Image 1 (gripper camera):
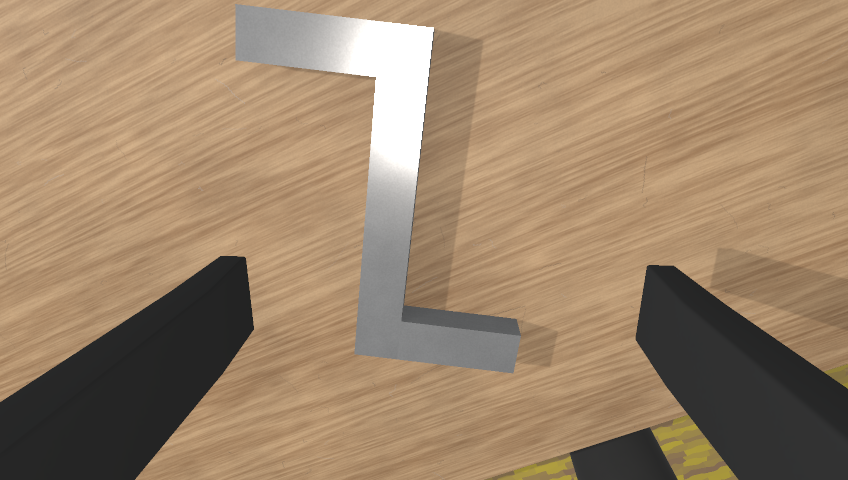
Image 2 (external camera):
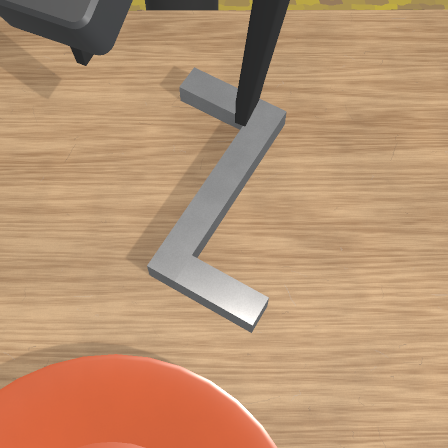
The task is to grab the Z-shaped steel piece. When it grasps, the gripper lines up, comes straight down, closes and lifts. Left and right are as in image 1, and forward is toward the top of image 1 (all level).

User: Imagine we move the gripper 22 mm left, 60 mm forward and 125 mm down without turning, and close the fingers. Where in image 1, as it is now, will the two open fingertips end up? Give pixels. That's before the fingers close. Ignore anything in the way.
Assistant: (288, 19) and (495, 20)

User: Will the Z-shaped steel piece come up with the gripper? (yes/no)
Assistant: no

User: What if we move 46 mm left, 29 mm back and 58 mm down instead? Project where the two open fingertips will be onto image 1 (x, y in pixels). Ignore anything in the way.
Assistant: (184, 295) and (427, 301)

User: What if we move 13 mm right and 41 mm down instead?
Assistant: (347, 232) and (639, 238)

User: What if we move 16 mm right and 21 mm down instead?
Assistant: (341, 259) and (676, 266)

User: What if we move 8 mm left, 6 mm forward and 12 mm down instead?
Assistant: (230, 245) and (589, 253)
